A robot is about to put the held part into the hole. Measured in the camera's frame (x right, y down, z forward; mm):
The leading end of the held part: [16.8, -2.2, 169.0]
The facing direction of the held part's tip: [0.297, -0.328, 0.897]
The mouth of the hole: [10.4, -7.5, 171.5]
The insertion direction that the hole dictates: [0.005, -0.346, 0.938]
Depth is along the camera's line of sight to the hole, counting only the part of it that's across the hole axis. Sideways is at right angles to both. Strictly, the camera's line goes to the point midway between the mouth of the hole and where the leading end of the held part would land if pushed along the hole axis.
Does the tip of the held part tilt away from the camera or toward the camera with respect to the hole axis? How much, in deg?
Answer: 4.1 degrees away
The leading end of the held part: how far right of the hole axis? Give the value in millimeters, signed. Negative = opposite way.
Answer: 5
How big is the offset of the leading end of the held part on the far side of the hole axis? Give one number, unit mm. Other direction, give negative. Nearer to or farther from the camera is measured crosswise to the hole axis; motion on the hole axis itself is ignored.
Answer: 5
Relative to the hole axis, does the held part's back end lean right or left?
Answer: left
